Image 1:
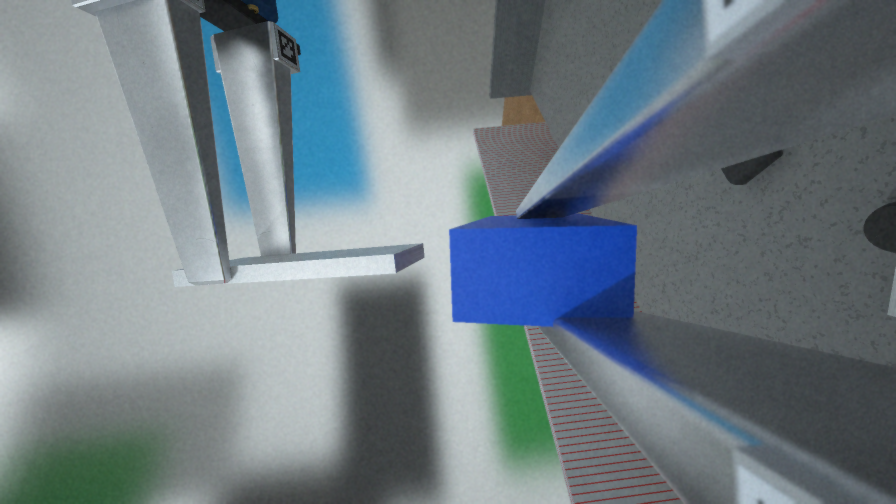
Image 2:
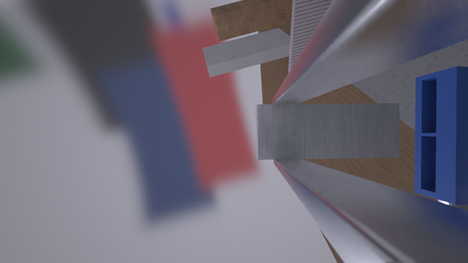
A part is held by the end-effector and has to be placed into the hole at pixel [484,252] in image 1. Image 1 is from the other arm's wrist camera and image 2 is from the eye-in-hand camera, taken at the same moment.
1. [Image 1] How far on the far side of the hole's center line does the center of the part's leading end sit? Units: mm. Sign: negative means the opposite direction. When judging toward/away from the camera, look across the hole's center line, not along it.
-18.4

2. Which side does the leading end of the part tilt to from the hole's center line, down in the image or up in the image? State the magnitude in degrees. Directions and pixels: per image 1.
up, 3.9 degrees

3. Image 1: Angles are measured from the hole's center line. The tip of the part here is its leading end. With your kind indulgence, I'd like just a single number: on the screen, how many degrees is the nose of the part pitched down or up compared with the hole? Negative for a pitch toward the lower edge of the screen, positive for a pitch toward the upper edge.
+3.9°

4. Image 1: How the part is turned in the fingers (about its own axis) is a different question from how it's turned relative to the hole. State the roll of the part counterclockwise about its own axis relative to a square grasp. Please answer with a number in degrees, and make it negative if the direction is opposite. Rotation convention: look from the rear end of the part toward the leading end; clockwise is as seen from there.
0.0

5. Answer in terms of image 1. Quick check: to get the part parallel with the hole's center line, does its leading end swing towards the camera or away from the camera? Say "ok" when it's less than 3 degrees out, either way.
ok

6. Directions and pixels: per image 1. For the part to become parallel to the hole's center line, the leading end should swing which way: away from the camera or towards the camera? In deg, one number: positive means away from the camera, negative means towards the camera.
-1.2

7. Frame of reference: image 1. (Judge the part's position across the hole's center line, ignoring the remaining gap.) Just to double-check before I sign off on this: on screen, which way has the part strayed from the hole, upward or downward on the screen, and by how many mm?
Downward, 1.7 mm

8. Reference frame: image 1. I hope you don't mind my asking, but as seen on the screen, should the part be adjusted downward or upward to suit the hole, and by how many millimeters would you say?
Upward, 1.7 mm
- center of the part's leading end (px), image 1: [411, 256]
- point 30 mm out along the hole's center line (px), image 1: [420, 252]
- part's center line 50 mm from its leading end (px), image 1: [304, 264]
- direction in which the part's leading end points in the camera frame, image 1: [0.97, -0.07, -0.21]
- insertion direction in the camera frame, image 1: [0.97, 0.00, -0.24]
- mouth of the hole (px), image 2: [428, 105]
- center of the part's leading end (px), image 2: [395, 130]
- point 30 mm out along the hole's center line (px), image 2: [391, 104]
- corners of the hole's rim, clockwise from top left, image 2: [421, 80], [436, 76], [436, 132], [421, 132]
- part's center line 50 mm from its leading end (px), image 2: [326, 131]
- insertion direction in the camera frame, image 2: [1.00, 0.02, 0.09]
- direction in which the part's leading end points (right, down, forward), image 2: [1.00, -0.01, 0.03]
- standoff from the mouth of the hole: 27.7 mm
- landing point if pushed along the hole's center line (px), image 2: [430, 130]
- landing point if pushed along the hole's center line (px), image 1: [478, 256]
